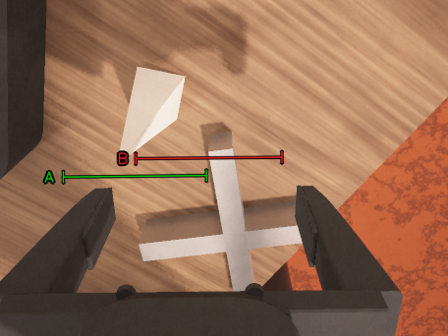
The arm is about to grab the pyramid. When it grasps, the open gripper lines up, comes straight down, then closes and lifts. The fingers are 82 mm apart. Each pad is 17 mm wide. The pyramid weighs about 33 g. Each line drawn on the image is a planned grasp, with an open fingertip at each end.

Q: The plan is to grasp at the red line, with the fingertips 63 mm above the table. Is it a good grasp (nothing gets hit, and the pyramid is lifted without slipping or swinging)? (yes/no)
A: no
